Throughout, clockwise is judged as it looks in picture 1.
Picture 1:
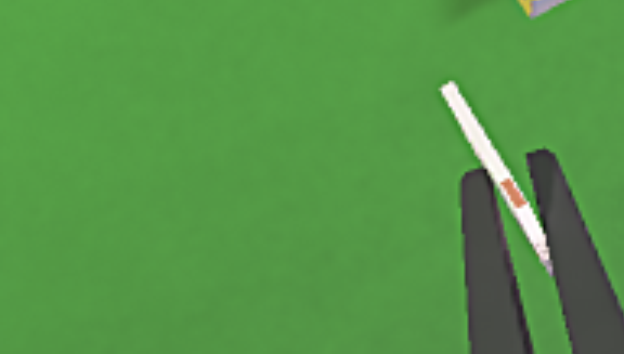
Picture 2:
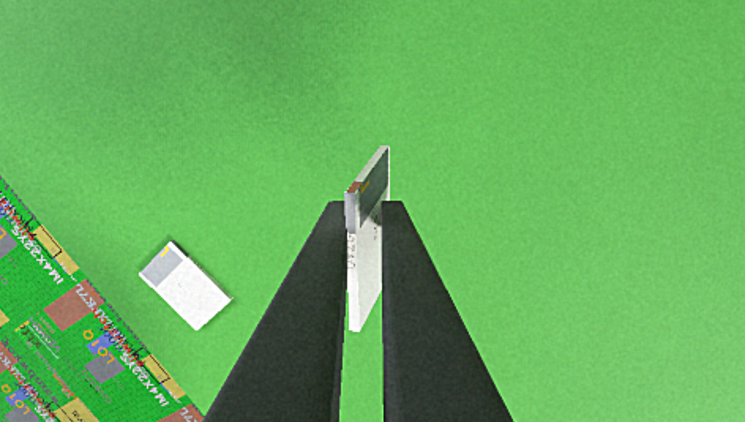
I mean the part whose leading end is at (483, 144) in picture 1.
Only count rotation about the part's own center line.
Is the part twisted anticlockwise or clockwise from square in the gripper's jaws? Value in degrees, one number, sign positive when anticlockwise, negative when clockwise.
+17
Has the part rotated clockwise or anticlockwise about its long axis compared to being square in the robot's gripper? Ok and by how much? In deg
Anticlockwise, 17°
